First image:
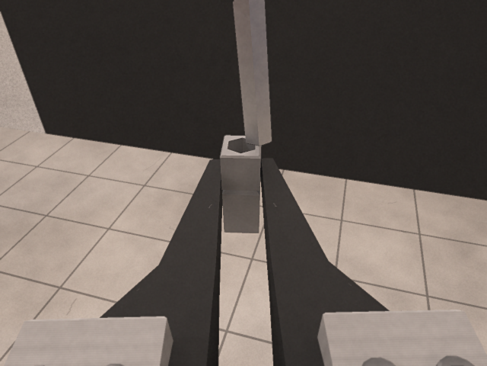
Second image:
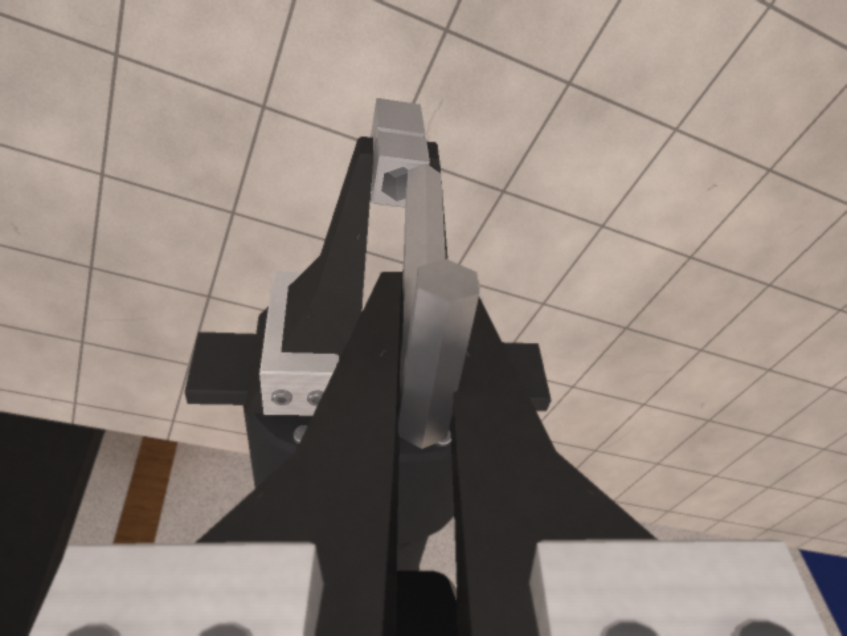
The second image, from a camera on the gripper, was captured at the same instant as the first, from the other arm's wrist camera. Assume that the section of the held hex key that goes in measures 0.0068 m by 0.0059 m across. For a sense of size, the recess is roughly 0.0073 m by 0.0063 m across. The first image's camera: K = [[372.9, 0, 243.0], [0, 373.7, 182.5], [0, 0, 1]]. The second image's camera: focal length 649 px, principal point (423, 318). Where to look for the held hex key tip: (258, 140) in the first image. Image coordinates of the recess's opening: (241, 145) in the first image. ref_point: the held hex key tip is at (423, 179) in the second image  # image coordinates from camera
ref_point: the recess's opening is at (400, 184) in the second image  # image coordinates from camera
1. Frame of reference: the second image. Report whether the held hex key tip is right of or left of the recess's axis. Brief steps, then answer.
Tip at (423, 179), recess at (400, 184)
Gap along the axis ≈ 0.4 mm
Pushed straight in, it lands at (423, 178)
Its miss has a component of 23.6 px right
Scale that way ≈ 5.64 px/mm
Offset = 23.6 / 5.64 = 4.2 mm
Answer: Right

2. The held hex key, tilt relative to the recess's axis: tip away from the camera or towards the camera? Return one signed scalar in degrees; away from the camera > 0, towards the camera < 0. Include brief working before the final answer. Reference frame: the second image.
Tip at (423, 179)
50 mm back along its center line: (425, 388)
If it were straight, that would be at (454, 401)
The difference has a component of 15.1 px towards the camera
At about 5.32 px/mm, that's 15.1 / 5.32 = 2.8 mm
Its back end leans asin(2.8 / 50) = 3° that way, so its tip points away from the camera
Answer: 3

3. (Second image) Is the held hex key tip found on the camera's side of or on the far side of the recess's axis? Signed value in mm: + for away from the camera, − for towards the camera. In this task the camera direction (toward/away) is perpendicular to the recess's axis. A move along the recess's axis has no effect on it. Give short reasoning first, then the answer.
The second image: tip at (423, 179), recess at (400, 184)
The first image: tip at (258, 140), recess at (241, 145)
Let g be the gap along the axis, d the offset away from the second image's camera, and s the offset to the right in the second image
s ≈ 4.2 mm
In the second image it looks -0.5 mm out along the axis: 0.53 g + 0.85 d - 0.03 s = -0.5
In the first image it looks 1.1 mm out along the axis: 0.87 g - 0.49 d + 0.1 s = 1.1
Solving: g = 0.4 mm, d = -0.7 mm
Answer: -0.7

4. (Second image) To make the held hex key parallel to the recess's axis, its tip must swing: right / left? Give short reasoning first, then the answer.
Tip at (423, 179)
50 mm back along its center line: (425, 388)
If it were straight, that would be at (454, 401)
The difference has a component of 27.8 px left
At about 8.36 px/mm, that's 27.8 / 8.36 = 3.3 mm
Its back end leans asin(3.3 / 50) = 4° that way, so its tip points right
Answer: Left
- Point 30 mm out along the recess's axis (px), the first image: (239, 1)
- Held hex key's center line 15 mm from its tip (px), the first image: (253, 75)
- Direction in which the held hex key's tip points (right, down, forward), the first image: [0.09, 0.83, 0.55]
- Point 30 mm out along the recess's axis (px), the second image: (410, 297)
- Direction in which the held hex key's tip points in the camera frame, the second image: [0.00, -0.65, 0.76]
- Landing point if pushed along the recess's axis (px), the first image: (258, 141)

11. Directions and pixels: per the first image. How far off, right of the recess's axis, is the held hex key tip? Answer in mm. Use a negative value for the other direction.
3.9

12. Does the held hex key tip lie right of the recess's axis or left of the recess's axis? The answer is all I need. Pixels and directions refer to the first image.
Right

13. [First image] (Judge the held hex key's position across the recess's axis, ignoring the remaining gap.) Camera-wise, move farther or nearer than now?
Nearer
